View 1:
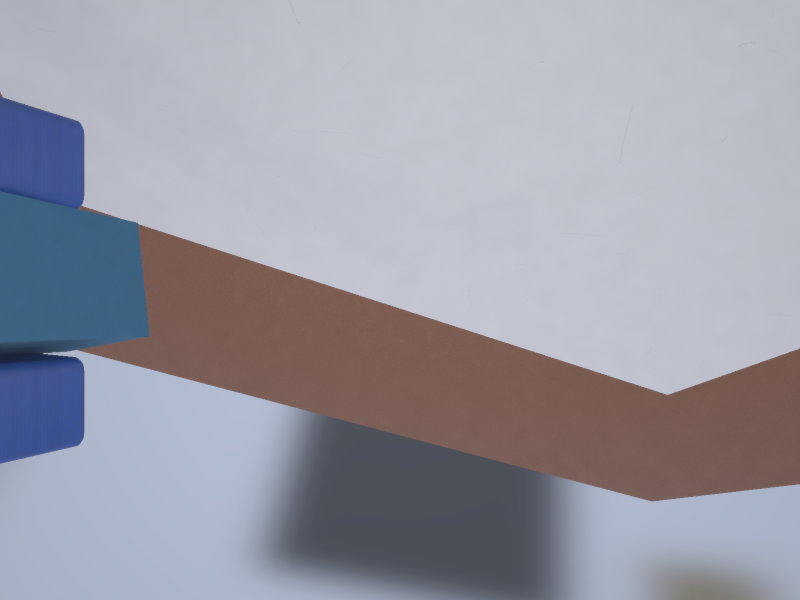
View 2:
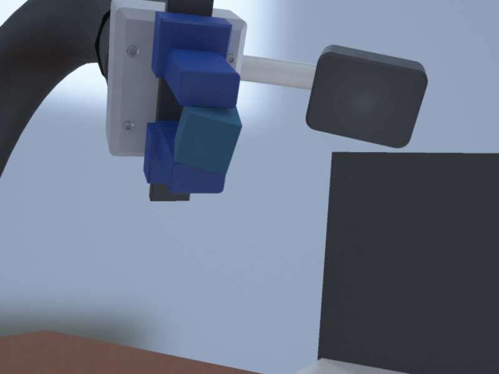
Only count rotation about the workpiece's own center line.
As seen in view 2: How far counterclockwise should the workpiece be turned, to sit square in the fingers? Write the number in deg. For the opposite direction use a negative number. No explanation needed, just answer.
+9

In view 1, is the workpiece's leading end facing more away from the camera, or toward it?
away
